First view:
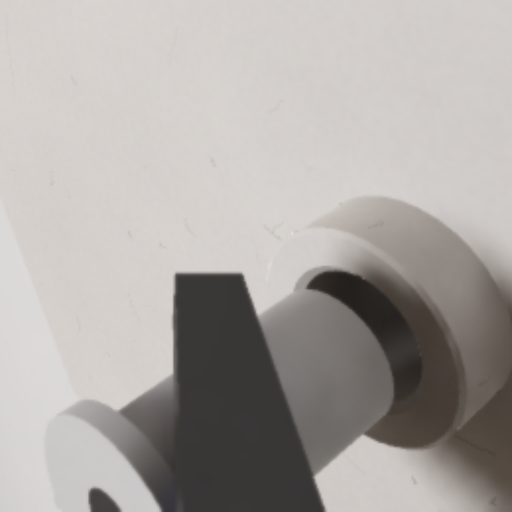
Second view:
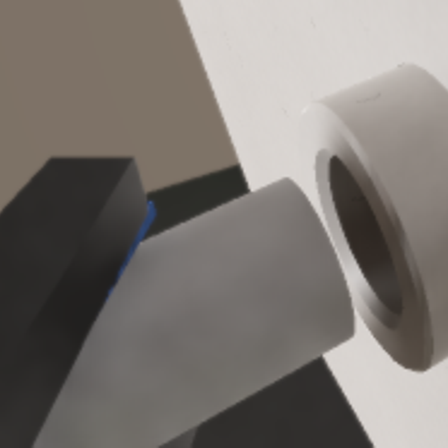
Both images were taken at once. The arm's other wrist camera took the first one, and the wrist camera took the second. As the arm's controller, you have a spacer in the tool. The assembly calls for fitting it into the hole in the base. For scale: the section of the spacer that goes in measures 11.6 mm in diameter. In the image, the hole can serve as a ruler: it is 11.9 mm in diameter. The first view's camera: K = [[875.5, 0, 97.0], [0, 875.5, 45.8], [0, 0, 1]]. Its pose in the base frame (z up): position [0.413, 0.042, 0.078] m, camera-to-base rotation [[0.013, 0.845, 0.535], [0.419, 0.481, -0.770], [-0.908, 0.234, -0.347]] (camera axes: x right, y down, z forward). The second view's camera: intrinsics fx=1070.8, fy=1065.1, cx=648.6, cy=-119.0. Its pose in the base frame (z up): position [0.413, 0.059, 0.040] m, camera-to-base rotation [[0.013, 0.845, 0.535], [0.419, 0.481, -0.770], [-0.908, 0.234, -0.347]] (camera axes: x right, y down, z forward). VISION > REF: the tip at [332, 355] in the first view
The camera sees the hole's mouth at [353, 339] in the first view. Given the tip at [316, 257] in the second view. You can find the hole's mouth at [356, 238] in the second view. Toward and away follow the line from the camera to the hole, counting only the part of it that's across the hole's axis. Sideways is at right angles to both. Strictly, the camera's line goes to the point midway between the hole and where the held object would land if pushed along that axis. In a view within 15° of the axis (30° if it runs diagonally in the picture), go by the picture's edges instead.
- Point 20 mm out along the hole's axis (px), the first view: [182, 471]
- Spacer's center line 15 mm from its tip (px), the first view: [203, 454]
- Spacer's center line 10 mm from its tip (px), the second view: [163, 334]
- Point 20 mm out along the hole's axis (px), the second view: [38, 398]
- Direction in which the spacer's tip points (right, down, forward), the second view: [0.78, -0.28, 0.56]
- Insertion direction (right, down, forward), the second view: [0.78, -0.28, 0.56]
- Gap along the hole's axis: 2.9 mm
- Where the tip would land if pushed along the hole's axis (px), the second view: [356, 237]
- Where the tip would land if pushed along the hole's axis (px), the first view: [353, 338]
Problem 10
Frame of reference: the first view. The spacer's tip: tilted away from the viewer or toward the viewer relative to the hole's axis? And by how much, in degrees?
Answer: 0°
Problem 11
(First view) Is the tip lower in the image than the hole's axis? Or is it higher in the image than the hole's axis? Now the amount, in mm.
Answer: 0.1 mm higher
